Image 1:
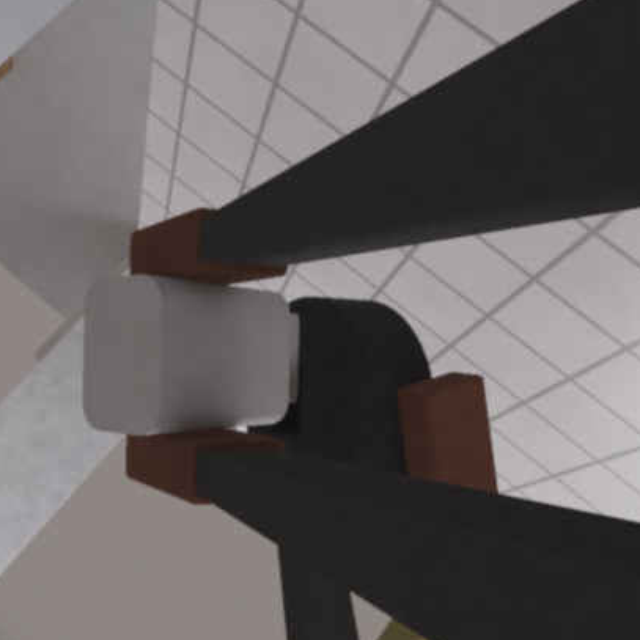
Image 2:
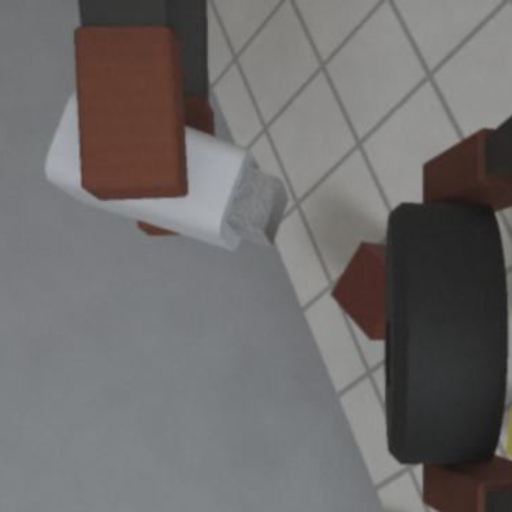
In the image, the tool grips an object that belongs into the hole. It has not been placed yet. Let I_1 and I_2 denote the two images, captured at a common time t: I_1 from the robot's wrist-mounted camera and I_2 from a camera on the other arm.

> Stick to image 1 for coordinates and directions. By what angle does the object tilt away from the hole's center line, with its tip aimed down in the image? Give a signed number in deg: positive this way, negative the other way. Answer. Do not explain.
-1

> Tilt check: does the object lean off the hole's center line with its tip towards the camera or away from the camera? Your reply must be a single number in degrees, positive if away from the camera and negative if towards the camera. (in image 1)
18

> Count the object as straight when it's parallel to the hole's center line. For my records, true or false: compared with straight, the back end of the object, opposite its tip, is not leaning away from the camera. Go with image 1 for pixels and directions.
True

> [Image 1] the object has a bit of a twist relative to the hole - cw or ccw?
ccw

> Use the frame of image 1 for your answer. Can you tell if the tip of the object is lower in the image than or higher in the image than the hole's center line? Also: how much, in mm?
7 mm higher

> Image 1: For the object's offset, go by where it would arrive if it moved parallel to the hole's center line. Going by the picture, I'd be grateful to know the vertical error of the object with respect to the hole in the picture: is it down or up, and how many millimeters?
Up, 7 mm

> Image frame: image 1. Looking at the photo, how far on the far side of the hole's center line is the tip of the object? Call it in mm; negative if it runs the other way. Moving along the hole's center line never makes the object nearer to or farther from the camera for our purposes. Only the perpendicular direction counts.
-25

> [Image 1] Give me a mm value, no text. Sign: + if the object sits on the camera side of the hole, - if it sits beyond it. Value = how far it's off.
25
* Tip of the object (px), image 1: (275, 357)
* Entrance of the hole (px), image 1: (286, 398)
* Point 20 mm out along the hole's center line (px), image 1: (198, 397)
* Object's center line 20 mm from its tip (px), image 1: (192, 355)
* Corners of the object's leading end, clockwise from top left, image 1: (254, 317), (298, 316), (297, 399), (252, 396)
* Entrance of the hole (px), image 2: (388, 354)
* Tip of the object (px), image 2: (276, 214)
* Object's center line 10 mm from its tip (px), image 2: (221, 195)
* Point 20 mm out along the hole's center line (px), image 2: (265, 354)
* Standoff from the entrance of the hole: 19 mm
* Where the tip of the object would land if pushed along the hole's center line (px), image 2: (386, 216)
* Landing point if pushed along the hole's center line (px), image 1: (366, 360)

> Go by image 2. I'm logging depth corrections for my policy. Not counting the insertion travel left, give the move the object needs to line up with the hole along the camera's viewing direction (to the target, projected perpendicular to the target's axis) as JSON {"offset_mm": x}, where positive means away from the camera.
{"offset_mm": -11}

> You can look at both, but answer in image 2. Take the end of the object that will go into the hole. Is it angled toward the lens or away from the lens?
Toward the lens

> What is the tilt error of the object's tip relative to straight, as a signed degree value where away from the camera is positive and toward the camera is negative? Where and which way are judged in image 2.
-2°
